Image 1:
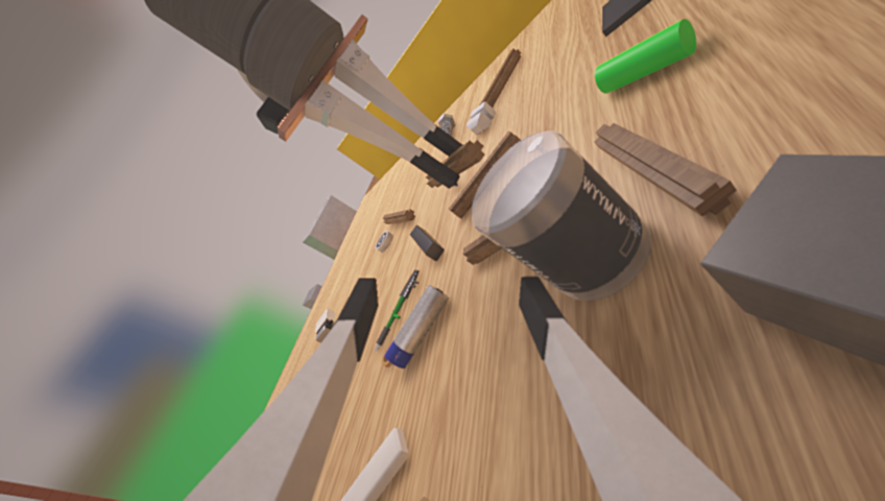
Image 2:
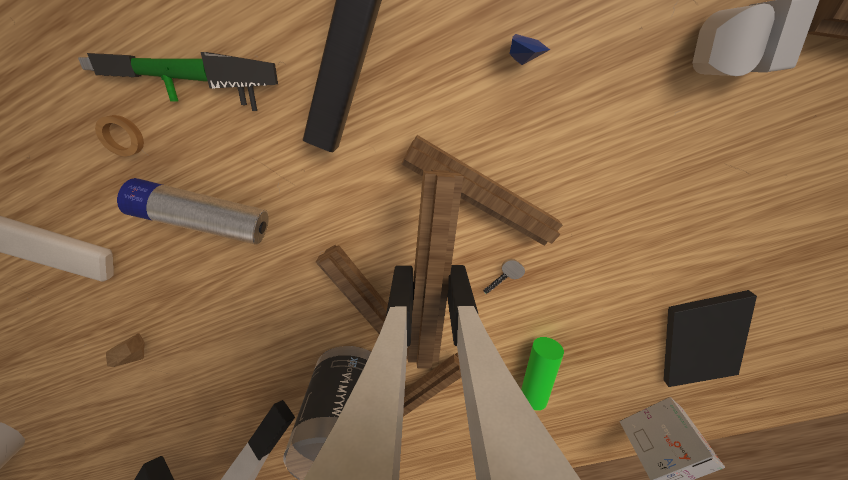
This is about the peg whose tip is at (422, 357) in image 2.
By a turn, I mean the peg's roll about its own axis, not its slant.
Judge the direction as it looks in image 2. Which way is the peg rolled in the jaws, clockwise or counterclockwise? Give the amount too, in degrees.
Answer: Counterclockwise, 7 degrees
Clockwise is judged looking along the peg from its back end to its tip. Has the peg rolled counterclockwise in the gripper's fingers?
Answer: Yes
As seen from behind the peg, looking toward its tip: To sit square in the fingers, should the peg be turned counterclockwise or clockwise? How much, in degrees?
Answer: Clockwise, 7 degrees
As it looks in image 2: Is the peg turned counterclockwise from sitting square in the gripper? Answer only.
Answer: Yes
